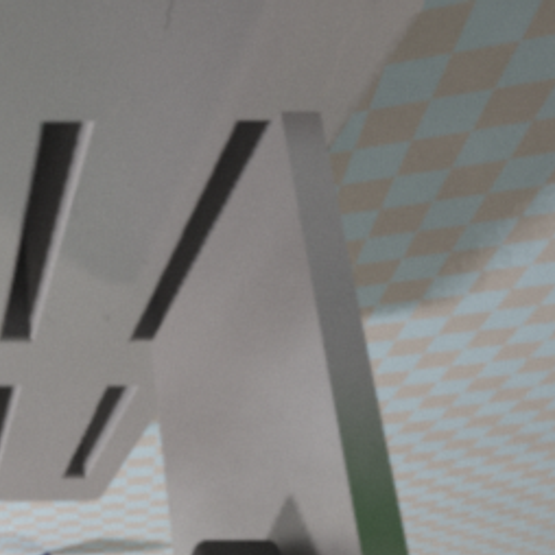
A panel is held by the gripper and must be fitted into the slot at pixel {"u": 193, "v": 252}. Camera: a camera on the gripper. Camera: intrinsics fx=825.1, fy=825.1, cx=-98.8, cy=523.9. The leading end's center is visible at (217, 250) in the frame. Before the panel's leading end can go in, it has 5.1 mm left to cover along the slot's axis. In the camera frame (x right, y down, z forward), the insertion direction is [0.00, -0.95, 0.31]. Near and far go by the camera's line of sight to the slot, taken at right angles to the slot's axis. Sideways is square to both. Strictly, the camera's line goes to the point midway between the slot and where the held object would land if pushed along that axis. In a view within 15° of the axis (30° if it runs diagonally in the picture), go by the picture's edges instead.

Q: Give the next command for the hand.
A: Shift the panel 2.6 mm left and 6.9 mm farther from the camera. Then slide it straight in.
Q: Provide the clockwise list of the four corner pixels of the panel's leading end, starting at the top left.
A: (280, 109), (319, 109), (176, 343), (150, 343)
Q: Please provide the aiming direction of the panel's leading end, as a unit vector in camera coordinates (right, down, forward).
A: [0.00, -0.95, 0.31]
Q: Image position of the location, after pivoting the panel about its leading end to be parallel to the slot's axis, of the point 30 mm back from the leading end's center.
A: (252, 504)
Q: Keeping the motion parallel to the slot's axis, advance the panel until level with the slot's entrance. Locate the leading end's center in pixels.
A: (211, 212)
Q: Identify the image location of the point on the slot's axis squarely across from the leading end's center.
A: (197, 288)
